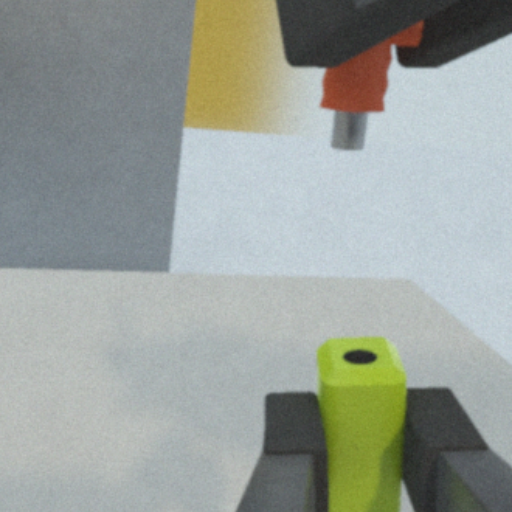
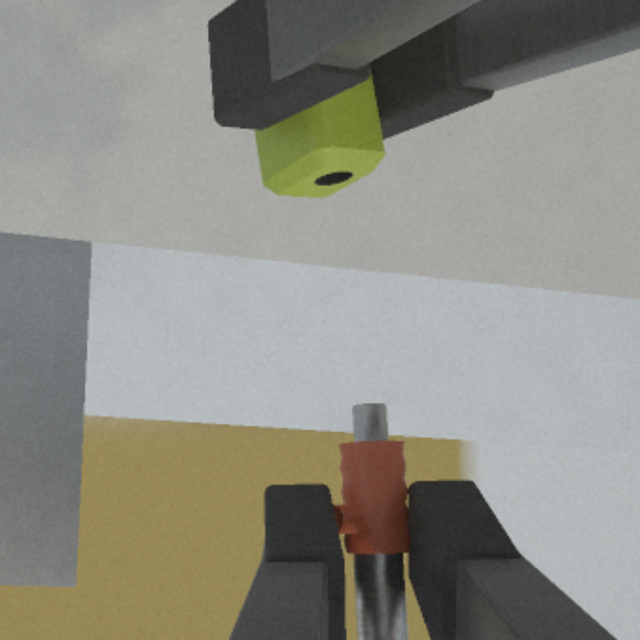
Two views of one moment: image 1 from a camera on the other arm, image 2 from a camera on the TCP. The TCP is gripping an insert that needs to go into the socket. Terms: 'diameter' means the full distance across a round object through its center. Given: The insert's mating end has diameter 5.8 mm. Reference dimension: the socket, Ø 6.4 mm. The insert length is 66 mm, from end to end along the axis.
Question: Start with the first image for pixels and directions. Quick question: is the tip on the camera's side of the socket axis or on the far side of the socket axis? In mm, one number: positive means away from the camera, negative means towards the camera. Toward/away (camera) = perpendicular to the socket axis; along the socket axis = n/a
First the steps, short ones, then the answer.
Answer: The first image: tip at [347, 148], socket at [359, 356]
The second image: tip at [369, 405], socket at [333, 178]
Let g be the gap along the axis, d the offset away from the first image's camera, and s the offset to the right in the first image
s ≈ -2.7 mm
In the first image it looks 36.6 mm out along the axis: 0.89 g + 0.45 d = 36.6
In the second image it looks -0.4 mm across the axis (right is positive): -0.76 d - 0.65 s = -0.4
Solving: g = 39.7 mm, d = 2.8 mm
=> 2.8
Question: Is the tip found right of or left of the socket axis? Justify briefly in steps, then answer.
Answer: Tip at [347, 148], socket at [359, 356]
Gap along the axis ≈ 39.6 mm
Pushed straight in, it lands at [345, 350]
Its miss has a component of 14.1 px left
Scale that way ≈ 5.2 px/mm
Offset = 14.1 / 5.2 = 2.7 mm
=> left
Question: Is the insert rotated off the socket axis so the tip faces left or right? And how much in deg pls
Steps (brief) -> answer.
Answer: Tip at [347, 148]
10 mm back along its center line: [354, 87]
If it were straight, that would be at [347, 88]
The difference has a component of 7.0 px right
At about 6.04 px/mm, that's 7.0 / 6.04 = 1.2 mm
Its back end leans asin(1.2 / 10) = 7° that way, so its tip points left
=> 7 degrees left
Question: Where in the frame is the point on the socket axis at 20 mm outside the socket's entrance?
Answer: [361, 259]
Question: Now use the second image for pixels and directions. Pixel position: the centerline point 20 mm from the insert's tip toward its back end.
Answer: [376, 522]
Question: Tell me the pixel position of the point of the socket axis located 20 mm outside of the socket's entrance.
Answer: [352, 290]
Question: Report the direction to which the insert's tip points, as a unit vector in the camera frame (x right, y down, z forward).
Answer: [-0.02, -0.99, 0.15]
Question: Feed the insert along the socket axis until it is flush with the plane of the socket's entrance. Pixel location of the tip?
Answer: [332, 186]
